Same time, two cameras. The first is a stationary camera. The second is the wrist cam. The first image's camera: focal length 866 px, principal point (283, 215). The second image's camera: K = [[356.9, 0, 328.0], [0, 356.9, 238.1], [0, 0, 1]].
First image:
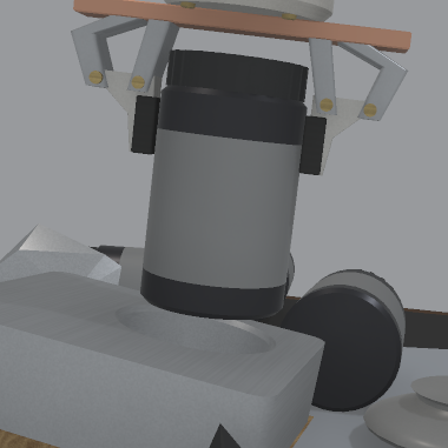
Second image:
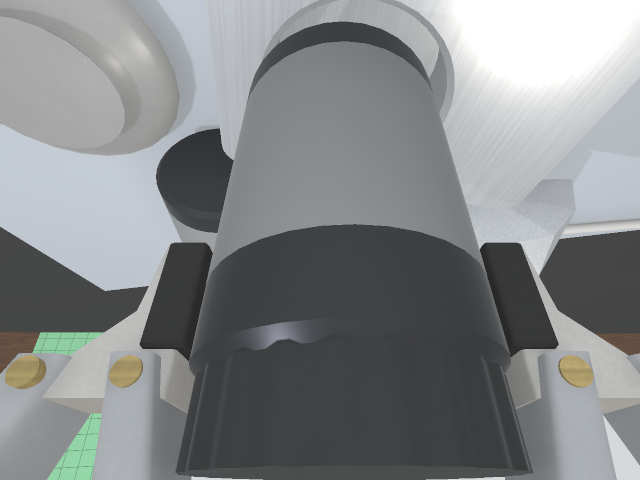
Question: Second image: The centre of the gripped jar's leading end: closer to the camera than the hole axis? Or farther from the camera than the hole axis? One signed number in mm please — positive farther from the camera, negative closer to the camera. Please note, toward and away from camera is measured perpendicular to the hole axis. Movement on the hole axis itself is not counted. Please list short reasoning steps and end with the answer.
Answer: The second image: leading end at (339, 113), hole at (354, 100)
The first image: leading end at (211, 303), hole at (196, 327)
Let g be the gap along the axis, d the offset away from the second image's camera, and s the offset to the right in the second image
s ≈ -4.0 mm
In the second image it looks 3.7 mm out along the axis: 0.57 g + 0.82 d + 0.02 s = 3.7
In the first image it looks 9.7 mm out along the axis: 0.97 g + 0.23 d + 0.04 s = 9.7
Solving: g = 10.9 mm, d = -2.9 mm
Answer: -2.9
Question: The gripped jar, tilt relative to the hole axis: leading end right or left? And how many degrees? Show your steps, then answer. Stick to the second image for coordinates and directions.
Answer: Leading end at (339, 113)
50 mm back along its center line: (343, 258)
If it were straight, that would be at (322, 260)
The difference has a component of 20.8 px right
At about 4.69 px/mm, that's 20.8 / 4.69 = 4.4 mm
Its tail end leans asin(4.4 / 50) = 5° that way, so its leading end points left
Answer: Left, 5 deg
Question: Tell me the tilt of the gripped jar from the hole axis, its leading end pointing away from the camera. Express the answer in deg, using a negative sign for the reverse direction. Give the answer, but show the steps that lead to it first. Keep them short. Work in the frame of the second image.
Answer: Leading end at (339, 113)
50 mm back along its center line: (343, 258)
If it were straight, that would be at (322, 260)
The difference has a component of 3.4 px closer to the camera
At about 2.4 px/mm, that's 3.4 / 2.4 = 1.4 mm
Its tail end leans asin(1.4 / 50) = 2° that way, so its leading end points farther from the camera
Answer: 2
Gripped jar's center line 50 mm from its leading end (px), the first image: (227, 167)
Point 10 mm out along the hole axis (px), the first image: (201, 301)
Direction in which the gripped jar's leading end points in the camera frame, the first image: [-0.12, 0.99, 0.10]
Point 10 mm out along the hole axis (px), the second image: (352, 121)
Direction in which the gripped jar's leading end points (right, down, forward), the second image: [0.00, -0.81, 0.58]
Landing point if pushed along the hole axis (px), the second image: (342, 91)
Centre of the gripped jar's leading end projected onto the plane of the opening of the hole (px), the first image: (205, 331)
